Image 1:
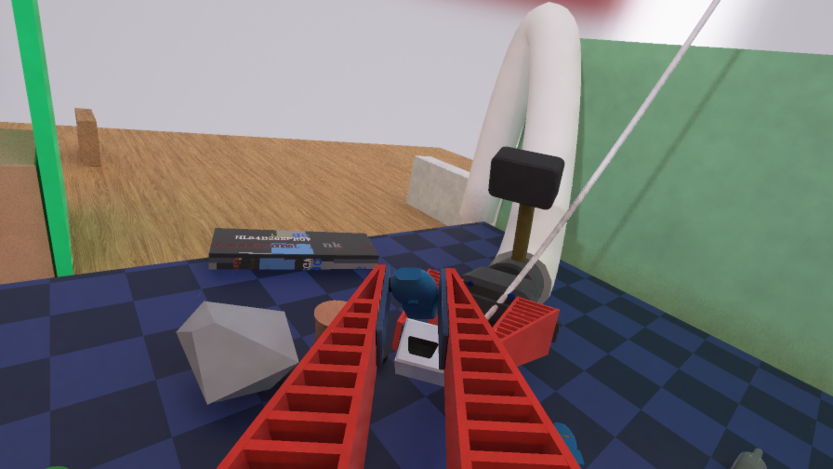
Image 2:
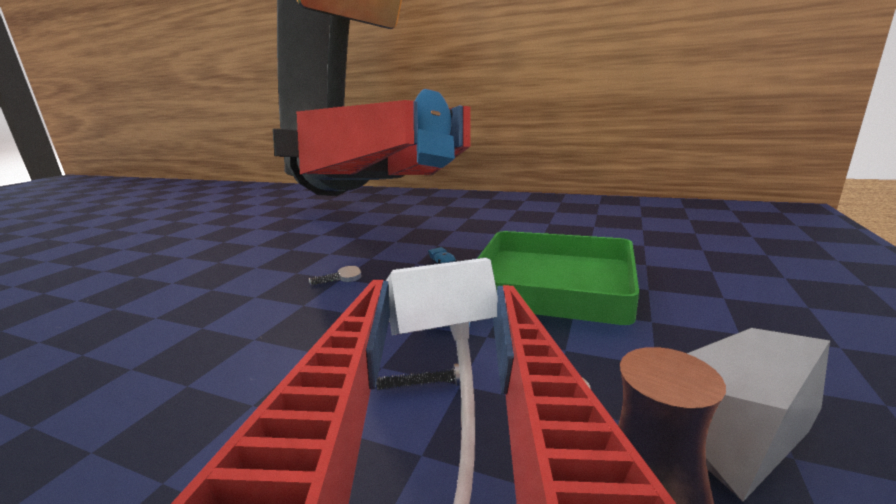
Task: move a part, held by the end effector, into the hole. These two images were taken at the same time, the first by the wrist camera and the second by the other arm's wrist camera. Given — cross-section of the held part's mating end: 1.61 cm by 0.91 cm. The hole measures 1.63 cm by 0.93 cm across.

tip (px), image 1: [421, 309]
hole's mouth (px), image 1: [421, 347]
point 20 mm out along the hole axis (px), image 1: [423, 332]
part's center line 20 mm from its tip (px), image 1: [414, 290]
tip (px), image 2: [433, 160]
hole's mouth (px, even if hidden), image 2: [449, 268]
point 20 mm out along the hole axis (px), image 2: [441, 219]
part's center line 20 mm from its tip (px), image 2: [431, 120]
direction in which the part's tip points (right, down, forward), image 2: [0.05, 0.94, -0.34]
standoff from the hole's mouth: 45.7 mm
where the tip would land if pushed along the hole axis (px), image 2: [452, 268]
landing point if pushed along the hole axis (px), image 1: [418, 348]

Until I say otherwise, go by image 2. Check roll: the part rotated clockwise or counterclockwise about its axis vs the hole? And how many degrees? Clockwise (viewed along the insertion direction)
9 degrees counterclockwise

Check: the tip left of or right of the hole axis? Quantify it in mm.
1.2 mm right

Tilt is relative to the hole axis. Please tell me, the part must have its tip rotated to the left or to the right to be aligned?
To the right.

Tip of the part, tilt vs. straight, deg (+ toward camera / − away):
9°

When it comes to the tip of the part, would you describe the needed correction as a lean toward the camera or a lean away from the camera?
Away
